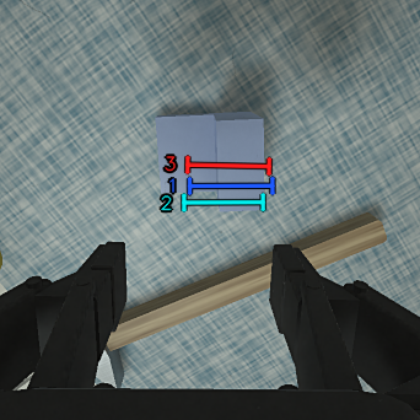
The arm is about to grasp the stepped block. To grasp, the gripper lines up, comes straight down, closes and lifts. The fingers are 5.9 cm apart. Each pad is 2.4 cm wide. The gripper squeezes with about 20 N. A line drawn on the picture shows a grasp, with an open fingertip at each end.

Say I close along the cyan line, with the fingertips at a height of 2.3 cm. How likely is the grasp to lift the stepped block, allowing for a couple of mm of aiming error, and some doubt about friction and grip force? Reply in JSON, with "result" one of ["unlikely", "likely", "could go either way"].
{"result": "likely"}
